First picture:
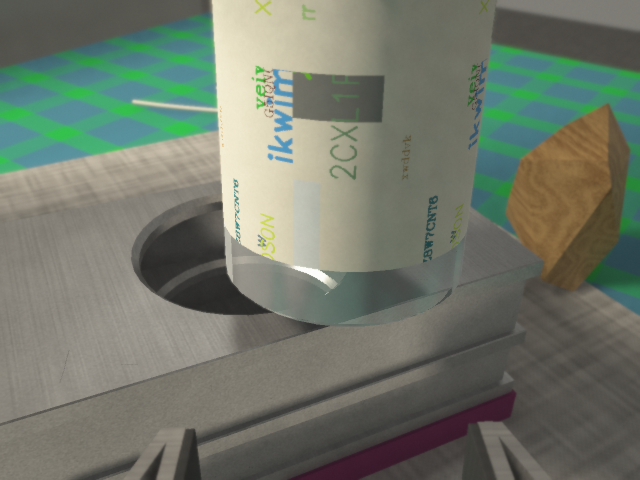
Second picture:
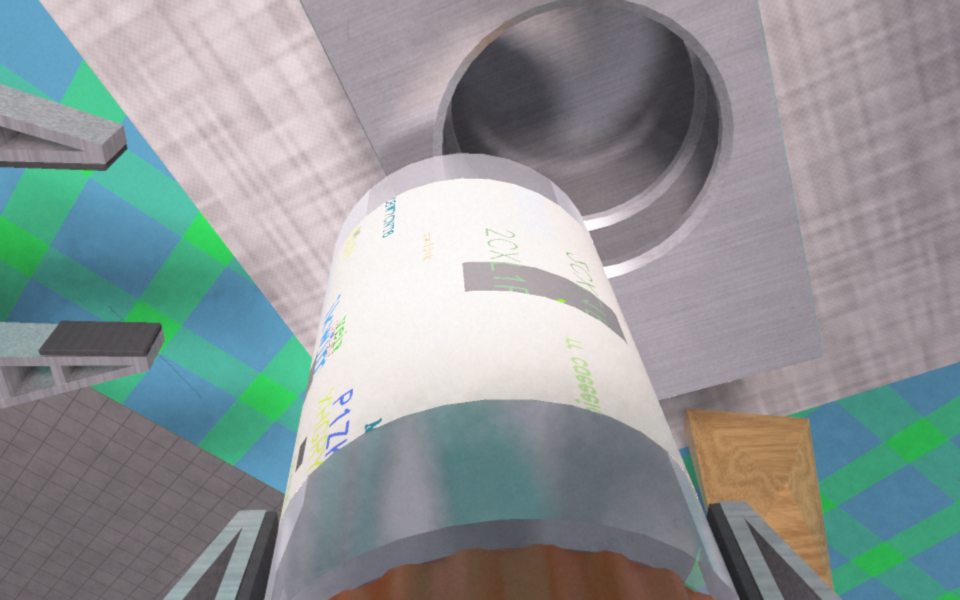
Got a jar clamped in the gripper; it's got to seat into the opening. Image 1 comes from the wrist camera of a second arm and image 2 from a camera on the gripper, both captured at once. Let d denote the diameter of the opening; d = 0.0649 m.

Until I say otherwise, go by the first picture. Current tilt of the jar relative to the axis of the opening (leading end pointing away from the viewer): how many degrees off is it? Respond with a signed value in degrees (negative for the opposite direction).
-6.0
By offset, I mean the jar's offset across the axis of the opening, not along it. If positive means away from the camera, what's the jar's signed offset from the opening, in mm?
-26 mm
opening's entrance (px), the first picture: (246, 244)
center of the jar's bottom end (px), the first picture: (343, 265)
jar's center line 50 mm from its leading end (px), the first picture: (350, 78)
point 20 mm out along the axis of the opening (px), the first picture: (244, 186)
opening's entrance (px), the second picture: (581, 154)
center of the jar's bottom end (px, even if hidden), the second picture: (464, 272)
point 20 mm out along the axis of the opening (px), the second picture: (588, 191)
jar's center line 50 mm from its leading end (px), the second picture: (477, 411)
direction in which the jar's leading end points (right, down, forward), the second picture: [-0.07, -0.54, 0.84]
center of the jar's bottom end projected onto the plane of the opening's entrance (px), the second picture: (466, 252)
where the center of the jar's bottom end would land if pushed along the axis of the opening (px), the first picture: (341, 294)
